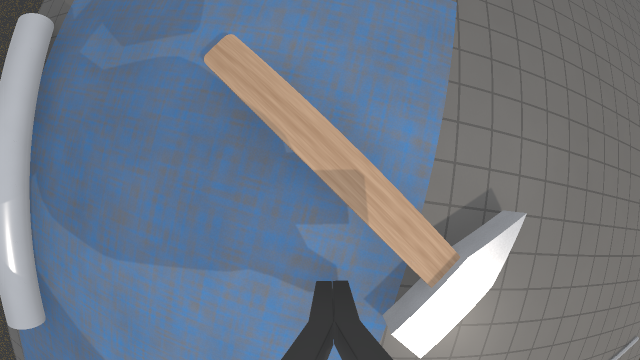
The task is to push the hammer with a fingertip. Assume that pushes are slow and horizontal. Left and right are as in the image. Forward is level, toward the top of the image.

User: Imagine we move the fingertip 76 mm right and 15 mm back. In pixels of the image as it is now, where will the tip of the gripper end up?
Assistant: [482, 309]

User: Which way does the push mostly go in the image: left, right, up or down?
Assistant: right

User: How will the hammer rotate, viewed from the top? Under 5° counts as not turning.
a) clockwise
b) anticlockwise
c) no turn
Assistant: b

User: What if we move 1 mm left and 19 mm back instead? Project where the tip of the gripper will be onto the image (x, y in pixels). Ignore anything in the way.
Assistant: [330, 330]

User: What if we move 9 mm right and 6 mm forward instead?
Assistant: [352, 279]
